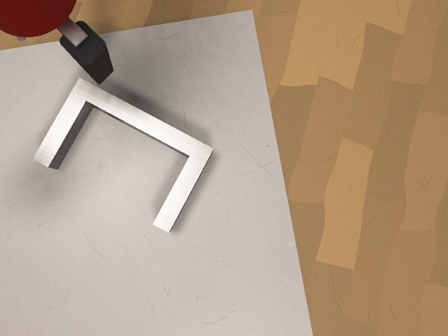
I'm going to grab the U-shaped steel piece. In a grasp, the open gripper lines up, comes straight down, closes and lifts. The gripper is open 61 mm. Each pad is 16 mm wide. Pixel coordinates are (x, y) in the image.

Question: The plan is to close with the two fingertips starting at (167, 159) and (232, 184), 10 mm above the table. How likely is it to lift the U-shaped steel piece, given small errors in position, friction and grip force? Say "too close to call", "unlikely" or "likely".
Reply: too close to call
